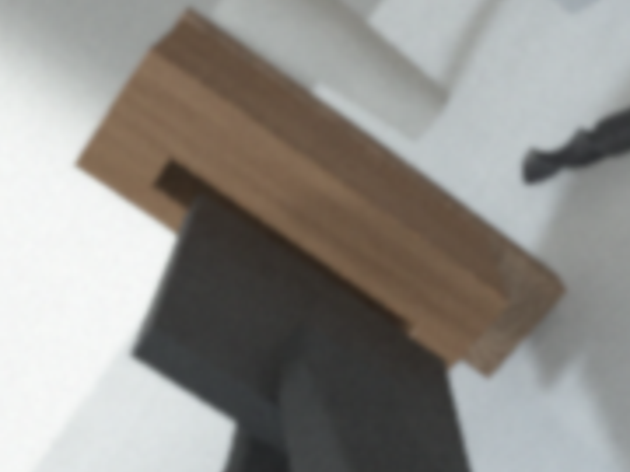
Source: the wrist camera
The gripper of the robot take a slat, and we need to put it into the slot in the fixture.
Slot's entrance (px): (286, 258)
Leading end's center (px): (318, 289)
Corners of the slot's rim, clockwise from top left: (171, 158), (416, 328), (395, 352), (151, 186)
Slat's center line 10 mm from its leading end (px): (318, 309)
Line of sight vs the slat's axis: 22 deg
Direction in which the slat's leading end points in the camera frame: [0.00, -0.41, 0.91]
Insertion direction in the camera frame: [0.03, -0.42, 0.91]
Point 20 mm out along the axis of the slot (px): (280, 296)
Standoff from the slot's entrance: 7.2 mm
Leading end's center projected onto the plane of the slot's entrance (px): (319, 276)
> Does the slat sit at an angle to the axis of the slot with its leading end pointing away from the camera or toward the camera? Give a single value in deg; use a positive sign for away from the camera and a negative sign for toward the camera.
1
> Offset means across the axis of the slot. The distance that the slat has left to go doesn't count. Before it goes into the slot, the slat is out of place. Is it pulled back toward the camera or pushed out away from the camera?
Pushed out
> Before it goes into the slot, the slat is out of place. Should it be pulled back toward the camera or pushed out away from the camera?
Pulled back
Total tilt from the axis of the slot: 2 deg
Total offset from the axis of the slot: 7.7 mm
